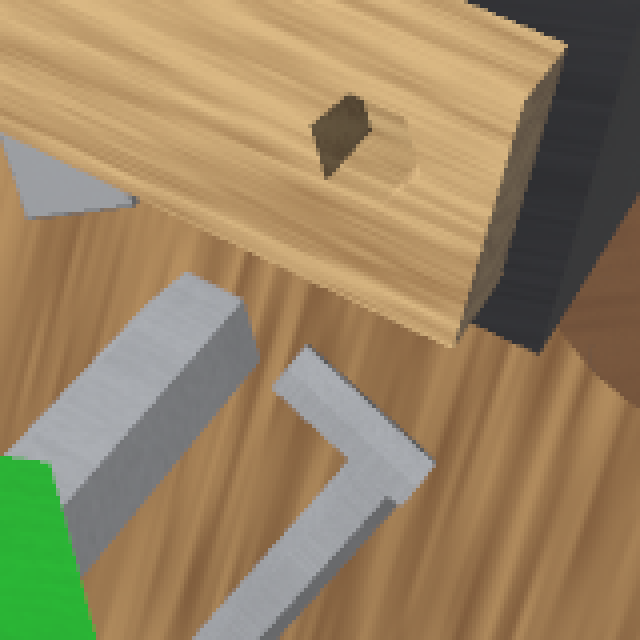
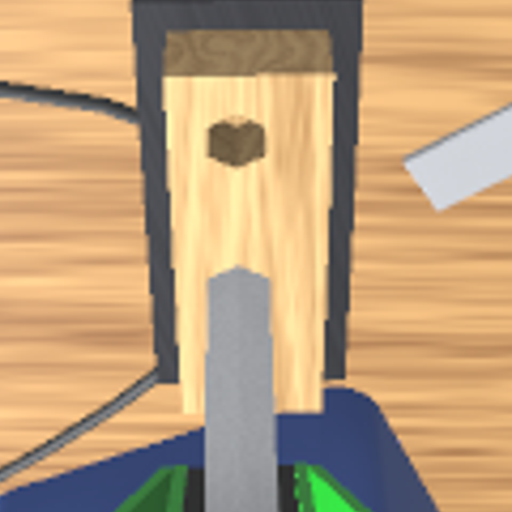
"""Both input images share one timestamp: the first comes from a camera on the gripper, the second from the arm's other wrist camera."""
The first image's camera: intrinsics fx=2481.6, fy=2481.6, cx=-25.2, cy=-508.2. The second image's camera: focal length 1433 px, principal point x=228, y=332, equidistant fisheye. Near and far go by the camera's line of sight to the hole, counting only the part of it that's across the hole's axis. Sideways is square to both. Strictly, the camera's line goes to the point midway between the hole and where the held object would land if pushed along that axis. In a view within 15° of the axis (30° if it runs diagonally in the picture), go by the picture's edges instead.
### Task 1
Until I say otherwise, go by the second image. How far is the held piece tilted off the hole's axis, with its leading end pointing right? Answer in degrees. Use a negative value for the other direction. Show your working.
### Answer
Leading end at x=238, y=289
30 mm back along its center line: x=240, y=460
If it were straight, that would be at x=240, y=460
The difference has a component of 0.0 px right
At about 8.61 px/mm, that's 0.0 / 8.61 = 0.0 mm
Its back end leans asin(0.0 / 30) = 0° that way
So: 0
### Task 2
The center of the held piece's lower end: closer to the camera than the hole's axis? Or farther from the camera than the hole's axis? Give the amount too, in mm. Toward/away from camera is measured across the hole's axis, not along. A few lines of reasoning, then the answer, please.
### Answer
The second image: leading end at x=238, y=289, hole at x=236, y=141
The first image: leading end at x=206, y=328, hole at x=364, y=150
Let g be the gap along the axis, d the offset away from the second image's camera, and s the offset to the right in the second image
s ≈ 0.0 mm
In the second image it looks 19.3 mm out along the axis: 0.58 g + 0.81 d = 19.3
In the first image it looks -0.1 mm across the axis (right is positive): -0.93 d + 0.38 s = -0.1
Solving: g = 33.1 mm, d = 0.1 mm
So: 0.1 mm farther
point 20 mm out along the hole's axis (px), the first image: x=275, y=251
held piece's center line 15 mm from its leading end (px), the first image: x=117, y=428
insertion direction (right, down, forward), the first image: [0.49, -0.18, 0.85]
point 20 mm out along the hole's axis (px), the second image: x=237, y=226
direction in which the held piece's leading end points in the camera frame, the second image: [0.00, -0.68, 0.73]
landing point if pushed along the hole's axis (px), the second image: x=236, y=142
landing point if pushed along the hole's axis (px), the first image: x=363, y=149
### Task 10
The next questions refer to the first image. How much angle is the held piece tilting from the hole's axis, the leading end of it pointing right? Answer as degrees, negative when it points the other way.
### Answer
0
